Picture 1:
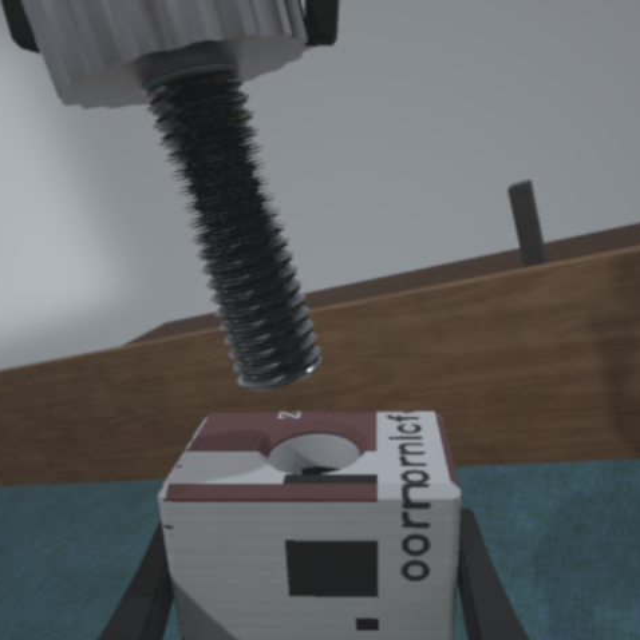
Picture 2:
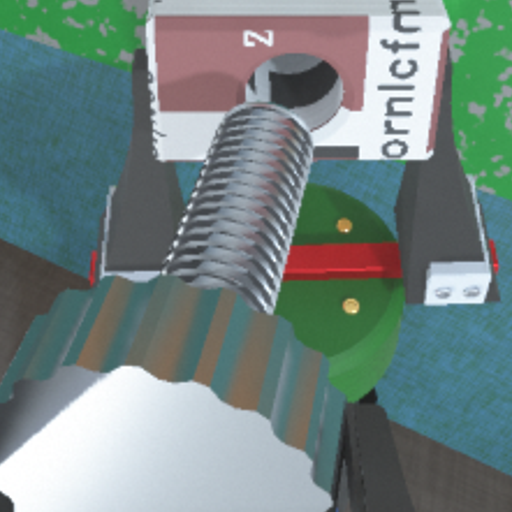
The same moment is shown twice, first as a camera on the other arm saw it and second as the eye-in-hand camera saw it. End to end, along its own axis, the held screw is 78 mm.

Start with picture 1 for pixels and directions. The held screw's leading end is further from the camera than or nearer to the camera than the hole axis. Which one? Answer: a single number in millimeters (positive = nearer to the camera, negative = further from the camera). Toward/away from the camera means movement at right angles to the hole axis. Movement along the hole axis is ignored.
-3.3
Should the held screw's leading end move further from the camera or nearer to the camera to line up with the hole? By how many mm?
Nearer, 3.3 mm
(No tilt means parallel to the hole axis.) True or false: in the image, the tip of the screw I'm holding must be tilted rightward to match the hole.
False
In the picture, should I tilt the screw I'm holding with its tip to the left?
Yes
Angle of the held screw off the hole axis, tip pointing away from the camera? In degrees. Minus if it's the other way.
-2
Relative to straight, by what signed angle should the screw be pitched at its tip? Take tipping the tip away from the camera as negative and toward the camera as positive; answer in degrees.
-2°
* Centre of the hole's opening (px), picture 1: (313, 444)
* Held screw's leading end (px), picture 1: (281, 372)
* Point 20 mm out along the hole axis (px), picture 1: (309, 364)
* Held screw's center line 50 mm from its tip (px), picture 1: (211, 144)
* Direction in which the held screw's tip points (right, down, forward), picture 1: [0.24, 0.92, 0.30]
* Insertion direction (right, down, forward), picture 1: [0.02, 0.95, 0.32]
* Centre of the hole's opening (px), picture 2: (295, 100)
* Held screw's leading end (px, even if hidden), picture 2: (265, 140)
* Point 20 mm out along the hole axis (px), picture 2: (300, 157)
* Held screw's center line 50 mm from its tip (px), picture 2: (204, 329)
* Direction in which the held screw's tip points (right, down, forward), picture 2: [0.20, -0.56, 0.81]
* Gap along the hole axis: 17.3 mm
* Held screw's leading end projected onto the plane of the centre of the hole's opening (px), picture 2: (263, 91)
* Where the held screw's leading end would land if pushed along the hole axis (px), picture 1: (286, 440)
